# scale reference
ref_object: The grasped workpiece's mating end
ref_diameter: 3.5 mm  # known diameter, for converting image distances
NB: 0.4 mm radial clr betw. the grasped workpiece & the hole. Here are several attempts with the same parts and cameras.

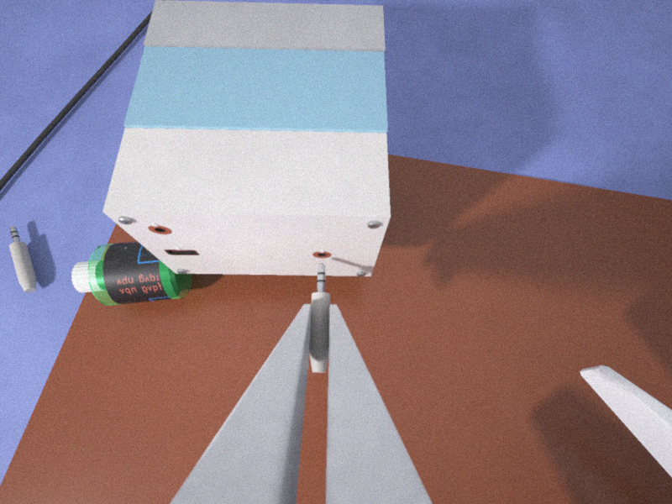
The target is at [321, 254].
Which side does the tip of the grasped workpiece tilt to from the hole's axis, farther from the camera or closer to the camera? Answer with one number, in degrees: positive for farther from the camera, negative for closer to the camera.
0.0
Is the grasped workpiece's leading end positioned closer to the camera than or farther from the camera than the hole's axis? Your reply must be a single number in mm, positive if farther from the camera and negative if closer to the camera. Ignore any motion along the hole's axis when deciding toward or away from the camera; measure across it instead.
0.0

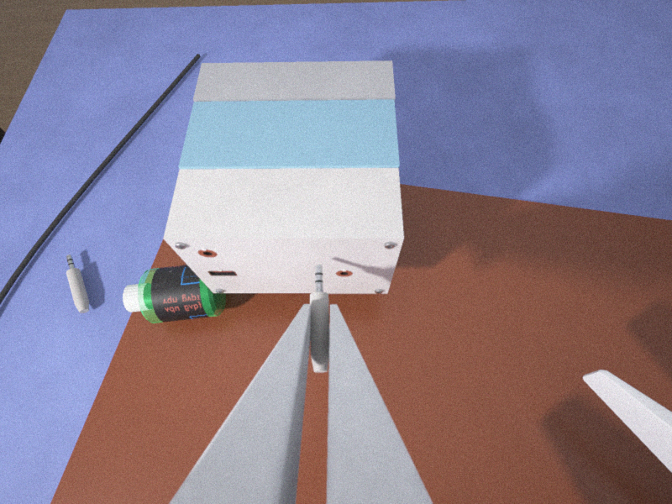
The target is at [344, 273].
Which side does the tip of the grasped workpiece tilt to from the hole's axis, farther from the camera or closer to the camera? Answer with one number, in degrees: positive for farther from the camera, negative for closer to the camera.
-0.7
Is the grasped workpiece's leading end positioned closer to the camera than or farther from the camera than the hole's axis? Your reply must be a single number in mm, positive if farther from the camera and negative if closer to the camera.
-23.6

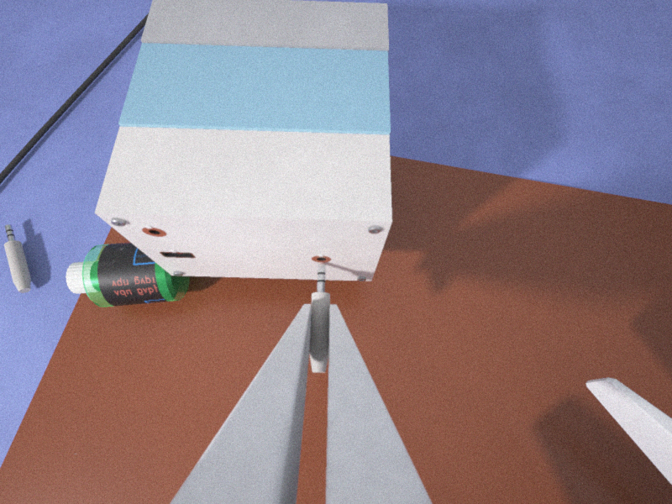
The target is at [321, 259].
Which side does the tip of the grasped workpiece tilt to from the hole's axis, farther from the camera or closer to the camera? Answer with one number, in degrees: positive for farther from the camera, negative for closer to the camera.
0.1
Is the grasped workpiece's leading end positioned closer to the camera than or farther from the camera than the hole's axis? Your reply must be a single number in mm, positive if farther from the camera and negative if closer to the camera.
3.7

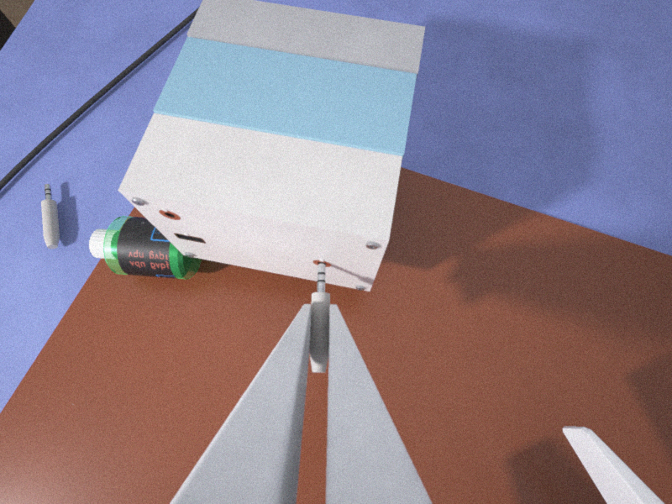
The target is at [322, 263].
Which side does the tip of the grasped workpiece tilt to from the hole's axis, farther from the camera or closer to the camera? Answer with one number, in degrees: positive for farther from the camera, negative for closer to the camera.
1.5
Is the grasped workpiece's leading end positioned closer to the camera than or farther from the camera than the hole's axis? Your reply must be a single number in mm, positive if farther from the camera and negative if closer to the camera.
-3.4

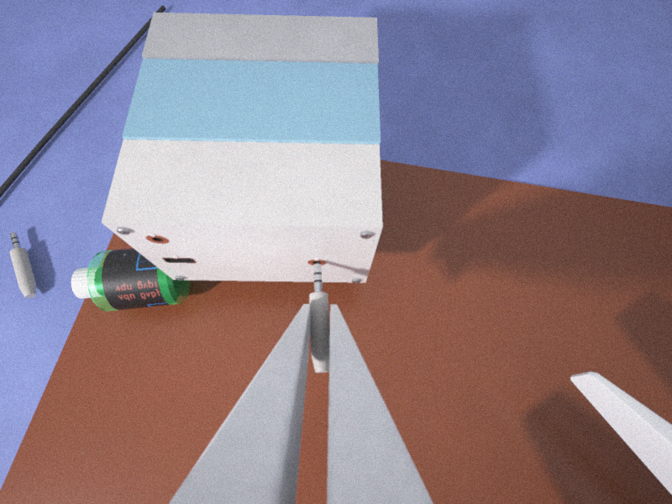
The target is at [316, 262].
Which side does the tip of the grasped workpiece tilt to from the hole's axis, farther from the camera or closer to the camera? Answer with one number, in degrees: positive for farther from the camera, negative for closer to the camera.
0.4
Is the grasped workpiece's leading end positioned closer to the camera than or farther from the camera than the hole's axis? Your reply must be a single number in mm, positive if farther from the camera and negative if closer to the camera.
-4.2

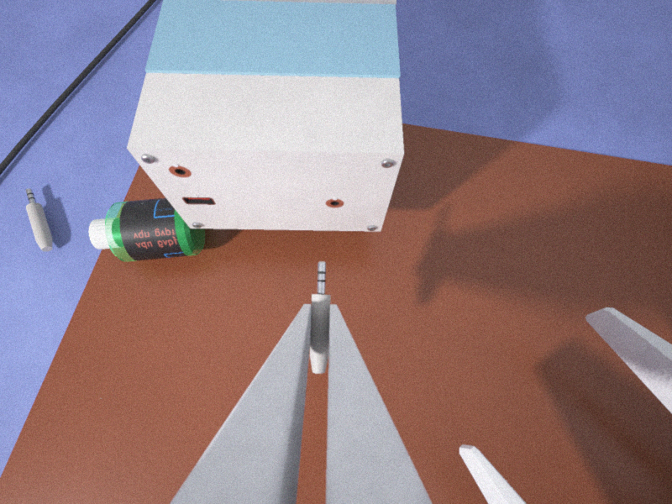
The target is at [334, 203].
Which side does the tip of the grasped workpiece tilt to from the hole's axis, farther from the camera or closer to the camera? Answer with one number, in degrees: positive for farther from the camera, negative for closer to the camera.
-15.8
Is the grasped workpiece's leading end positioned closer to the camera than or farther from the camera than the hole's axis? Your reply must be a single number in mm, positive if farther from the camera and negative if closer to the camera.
-2.3

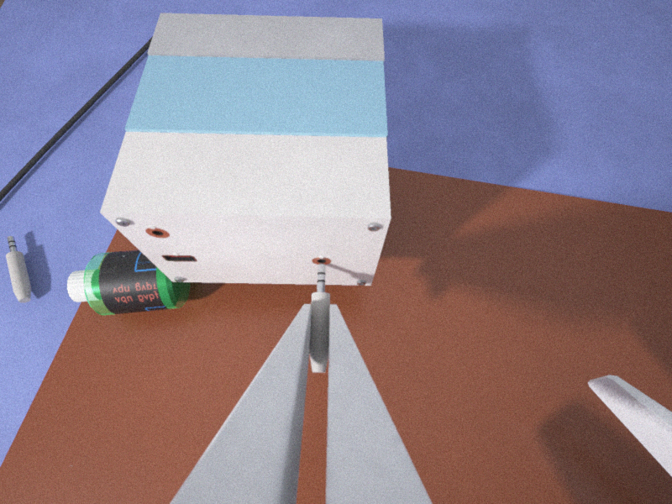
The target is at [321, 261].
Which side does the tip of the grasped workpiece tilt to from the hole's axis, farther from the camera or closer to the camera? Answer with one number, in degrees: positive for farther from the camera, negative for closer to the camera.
-3.5
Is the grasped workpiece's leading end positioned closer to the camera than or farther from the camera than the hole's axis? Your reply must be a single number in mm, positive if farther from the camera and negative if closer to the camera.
1.3
